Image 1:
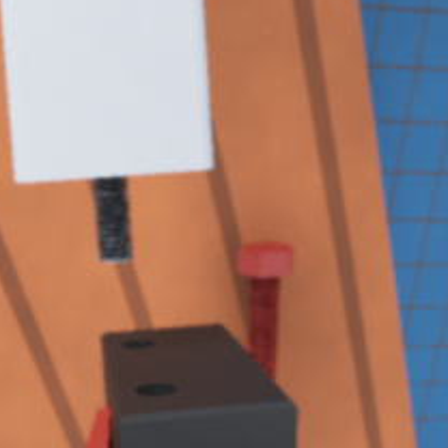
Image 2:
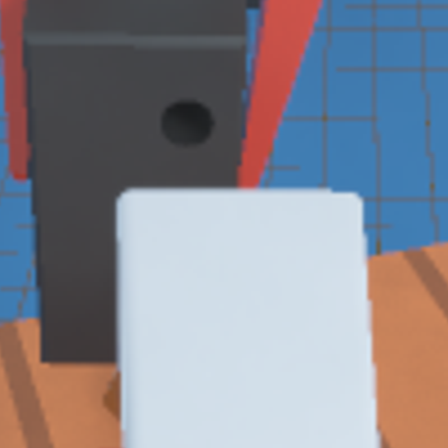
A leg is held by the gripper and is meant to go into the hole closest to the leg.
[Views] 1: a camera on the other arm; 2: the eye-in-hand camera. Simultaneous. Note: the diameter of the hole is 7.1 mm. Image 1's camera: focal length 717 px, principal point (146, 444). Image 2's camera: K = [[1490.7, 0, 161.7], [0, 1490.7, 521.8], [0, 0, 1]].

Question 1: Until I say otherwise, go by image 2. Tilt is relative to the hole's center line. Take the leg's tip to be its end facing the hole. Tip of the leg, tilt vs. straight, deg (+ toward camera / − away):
-3.7°

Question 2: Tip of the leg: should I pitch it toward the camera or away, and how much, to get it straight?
Toward, 3.7°

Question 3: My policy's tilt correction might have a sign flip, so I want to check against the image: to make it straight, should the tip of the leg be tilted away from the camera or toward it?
The tip should be tilted toward the camera.

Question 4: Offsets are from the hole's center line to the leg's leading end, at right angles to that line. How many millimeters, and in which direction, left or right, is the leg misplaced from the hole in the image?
5.4 mm, right
